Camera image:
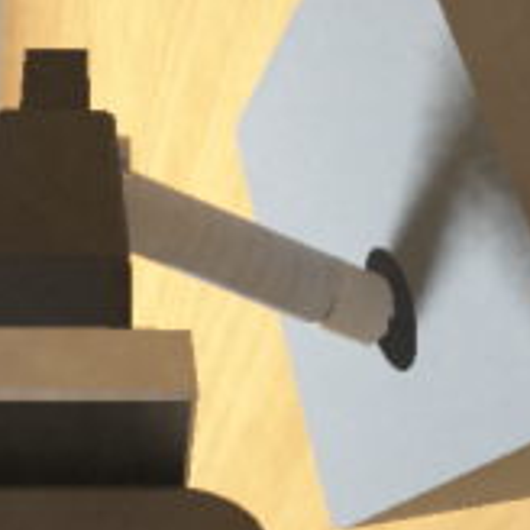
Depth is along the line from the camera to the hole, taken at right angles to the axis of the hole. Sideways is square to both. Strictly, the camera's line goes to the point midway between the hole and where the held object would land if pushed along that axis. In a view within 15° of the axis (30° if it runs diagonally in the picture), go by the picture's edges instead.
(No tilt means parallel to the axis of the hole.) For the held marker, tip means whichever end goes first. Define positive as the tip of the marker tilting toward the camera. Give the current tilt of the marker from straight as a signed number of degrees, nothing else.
-15

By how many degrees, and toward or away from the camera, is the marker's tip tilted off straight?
15 degrees, away from the camera.

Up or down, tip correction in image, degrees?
Up 24°
